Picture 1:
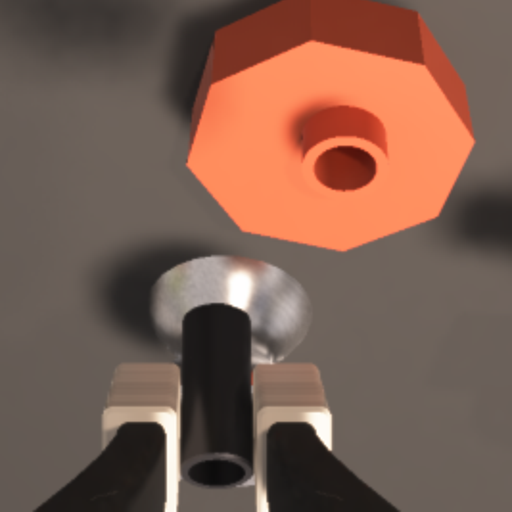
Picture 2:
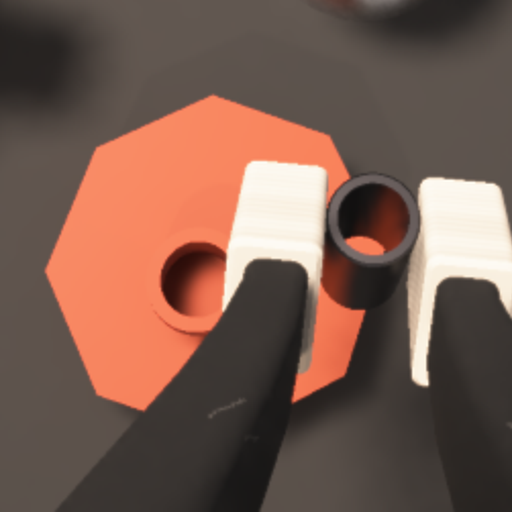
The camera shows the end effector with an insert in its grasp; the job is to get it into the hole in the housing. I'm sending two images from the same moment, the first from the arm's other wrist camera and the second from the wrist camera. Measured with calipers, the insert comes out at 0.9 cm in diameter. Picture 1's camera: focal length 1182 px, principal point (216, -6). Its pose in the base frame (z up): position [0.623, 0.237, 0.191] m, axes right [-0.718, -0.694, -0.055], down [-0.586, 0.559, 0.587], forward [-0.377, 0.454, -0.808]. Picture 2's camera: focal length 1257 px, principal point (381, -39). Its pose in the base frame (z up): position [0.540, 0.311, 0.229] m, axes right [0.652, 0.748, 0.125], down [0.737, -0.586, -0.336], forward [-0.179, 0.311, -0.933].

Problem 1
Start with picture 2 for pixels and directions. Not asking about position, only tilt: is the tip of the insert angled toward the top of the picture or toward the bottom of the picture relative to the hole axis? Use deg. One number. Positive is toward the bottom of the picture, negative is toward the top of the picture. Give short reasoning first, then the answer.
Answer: Tip at (359, 268)
20 mm back along its center line: (373, 219)
If it were straight, that would be at (382, 245)
The difference has a component of 25.4 px toward the top of the picture
At about 10.78 px/mm, that's 25.4 / 10.78 = 2.4 mm
Its rear end leans asin(2.4 / 20) = 7° that way, so its tip points toward the bottom of the picture
Final answer: 7
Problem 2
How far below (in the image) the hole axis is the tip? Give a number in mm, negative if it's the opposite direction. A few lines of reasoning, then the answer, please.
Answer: Tip at (359, 268), hole at (197, 279)
Gap along the axis ≈ 29.7 mm
Pushed straight in, it lands at (335, 292)
Its miss has a component of 12.2 px toward the bottom of the picture
Scale that way ≈ 7.92 px/mm
Offset = 12.2 / 7.92 = 1.5 mm
Final answer: 1.5
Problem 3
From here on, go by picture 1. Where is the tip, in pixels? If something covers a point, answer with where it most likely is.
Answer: (216, 322)
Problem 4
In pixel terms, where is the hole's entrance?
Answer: (345, 168)
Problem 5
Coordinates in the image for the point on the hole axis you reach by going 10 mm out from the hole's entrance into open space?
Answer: (347, 217)
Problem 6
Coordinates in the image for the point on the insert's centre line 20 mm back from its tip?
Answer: (216, 469)
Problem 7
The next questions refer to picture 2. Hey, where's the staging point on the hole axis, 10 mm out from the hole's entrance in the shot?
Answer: (196, 270)
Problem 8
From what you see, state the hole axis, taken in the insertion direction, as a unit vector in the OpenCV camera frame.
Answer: [-0.12, 0.34, 0.93]
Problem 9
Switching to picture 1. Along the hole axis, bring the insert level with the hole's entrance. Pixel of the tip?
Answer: (227, 164)
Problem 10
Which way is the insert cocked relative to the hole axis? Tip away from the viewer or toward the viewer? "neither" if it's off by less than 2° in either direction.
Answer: toward
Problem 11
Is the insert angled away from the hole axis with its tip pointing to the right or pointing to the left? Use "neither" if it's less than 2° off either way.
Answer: left
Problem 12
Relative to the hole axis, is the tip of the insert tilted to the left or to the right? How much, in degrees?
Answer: left, 3°
